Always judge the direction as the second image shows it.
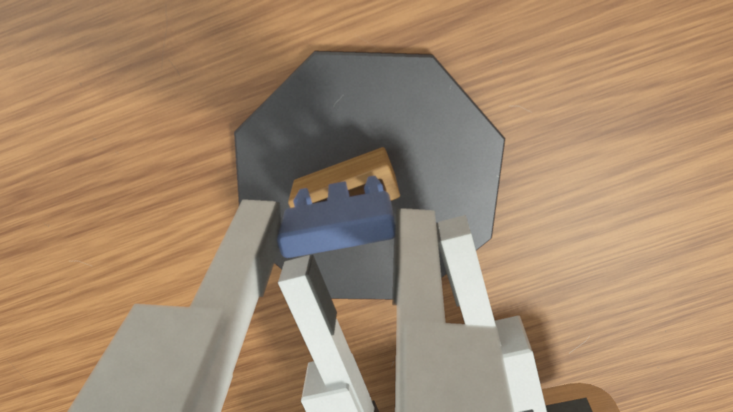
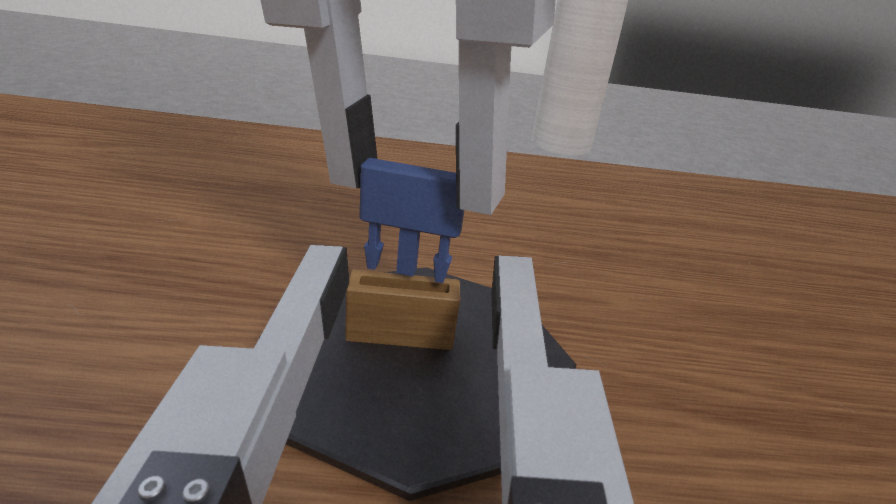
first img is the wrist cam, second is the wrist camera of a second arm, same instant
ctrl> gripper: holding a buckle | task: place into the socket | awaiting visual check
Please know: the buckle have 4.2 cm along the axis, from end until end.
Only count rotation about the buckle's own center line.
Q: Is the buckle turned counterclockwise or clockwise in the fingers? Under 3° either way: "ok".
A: Counterclockwise

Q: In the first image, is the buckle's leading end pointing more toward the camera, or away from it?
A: Away
